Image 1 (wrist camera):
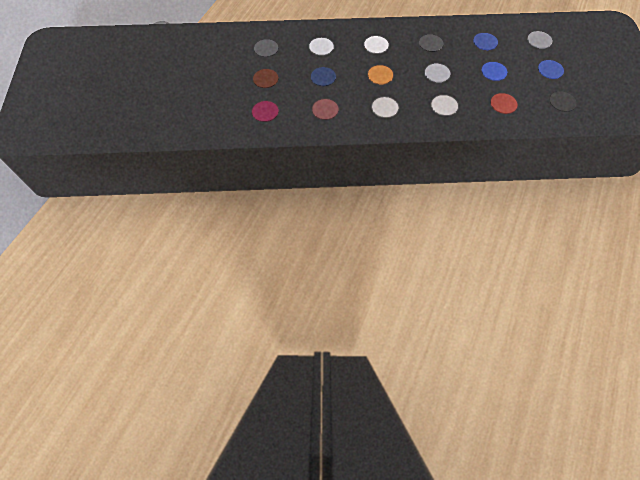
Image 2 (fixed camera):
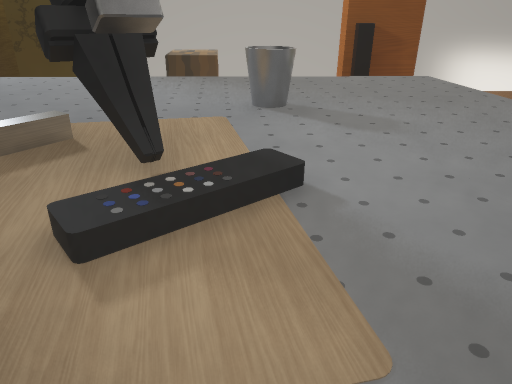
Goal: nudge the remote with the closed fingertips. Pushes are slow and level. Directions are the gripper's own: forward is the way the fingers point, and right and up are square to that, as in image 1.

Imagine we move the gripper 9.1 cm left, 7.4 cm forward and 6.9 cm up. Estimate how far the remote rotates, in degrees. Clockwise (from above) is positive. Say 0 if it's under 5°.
23

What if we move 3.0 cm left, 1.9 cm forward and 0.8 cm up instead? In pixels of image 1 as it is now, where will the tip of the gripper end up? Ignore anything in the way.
(200, 302)

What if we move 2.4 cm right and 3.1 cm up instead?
(450, 246)
